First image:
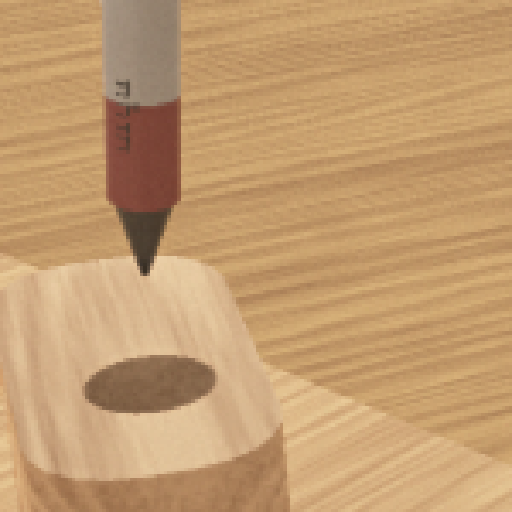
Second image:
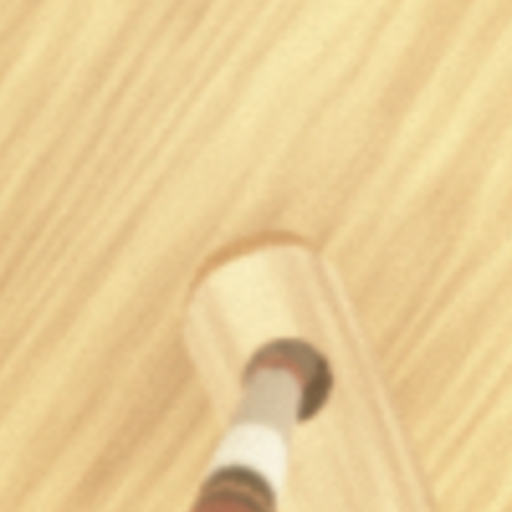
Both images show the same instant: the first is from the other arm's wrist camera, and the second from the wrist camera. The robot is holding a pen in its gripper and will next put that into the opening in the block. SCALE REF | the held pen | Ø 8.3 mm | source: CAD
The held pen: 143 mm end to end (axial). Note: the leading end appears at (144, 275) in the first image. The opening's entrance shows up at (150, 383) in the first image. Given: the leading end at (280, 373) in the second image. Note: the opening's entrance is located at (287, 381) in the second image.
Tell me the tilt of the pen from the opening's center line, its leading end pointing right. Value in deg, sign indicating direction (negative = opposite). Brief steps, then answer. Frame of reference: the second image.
Leading end at (280, 373)
50 mm back along its center line: (262, 427)
If it were straight, that would be at (298, 431)
The difference has a component of 36.4 px left
At about 7.67 px/mm, that's 36.4 / 7.67 = 4.7 mm
Its rear end leans asin(4.7 / 50) = 5° that way, so its leading end points right
Answer: 5
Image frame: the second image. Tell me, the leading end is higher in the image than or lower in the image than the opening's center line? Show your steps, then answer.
Leading end at (280, 373), opening at (287, 381)
Gap along the axis ≈ 16.3 mm
Pushed straight in, it lands at (275, 359)
Its miss has a component of 22.3 px up in the image
Scale that way ≈ 5.74 px/mm
Offset = 22.3 / 5.74 = 3.9 mm
Answer: higher
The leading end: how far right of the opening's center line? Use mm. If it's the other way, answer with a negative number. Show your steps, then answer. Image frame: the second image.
Leading end at (280, 373), opening at (287, 381)
Gap along the axis ≈ 16.3 mm
Pushed straight in, it lands at (275, 359)
Its miss has a component of 11.8 px left
Scale that way ≈ 5.79 px/mm
Offset = 11.8 / 5.79 = 2.0 mm
Answer: -2.0
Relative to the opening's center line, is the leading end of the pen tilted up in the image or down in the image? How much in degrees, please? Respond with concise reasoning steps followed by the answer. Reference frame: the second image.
Leading end at (280, 373)
50 mm back along its center line: (262, 427)
If it were straight, that would be at (298, 431)
The difference has a component of 4.3 px up in the image
At about 7.58 px/mm, that's 4.3 / 7.58 = 0.6 mm
Its rear end leans asin(0.6 / 50) = 1° that way, so its leading end points down in the image
Answer: down, 1°
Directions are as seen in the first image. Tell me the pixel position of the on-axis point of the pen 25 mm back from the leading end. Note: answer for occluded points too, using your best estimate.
(142, 74)
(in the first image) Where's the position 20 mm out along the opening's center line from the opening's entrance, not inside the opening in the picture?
(132, 232)
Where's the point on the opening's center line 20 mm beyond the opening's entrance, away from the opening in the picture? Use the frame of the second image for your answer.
(294, 401)
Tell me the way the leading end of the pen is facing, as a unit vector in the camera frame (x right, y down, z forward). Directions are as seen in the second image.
[0.09, -0.07, 0.99]
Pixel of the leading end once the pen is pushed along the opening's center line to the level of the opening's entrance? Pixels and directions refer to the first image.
(159, 399)
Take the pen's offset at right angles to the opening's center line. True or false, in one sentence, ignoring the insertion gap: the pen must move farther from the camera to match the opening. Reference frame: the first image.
True, it must move farther from the camera.
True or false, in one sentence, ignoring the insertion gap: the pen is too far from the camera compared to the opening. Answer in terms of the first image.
False, it is not too far from the camera.
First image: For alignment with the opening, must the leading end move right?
no
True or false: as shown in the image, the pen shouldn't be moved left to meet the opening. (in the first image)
False
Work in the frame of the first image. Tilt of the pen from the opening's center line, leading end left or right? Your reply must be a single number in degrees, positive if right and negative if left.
-5
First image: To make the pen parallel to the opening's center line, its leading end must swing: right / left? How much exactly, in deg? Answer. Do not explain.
right, 5°
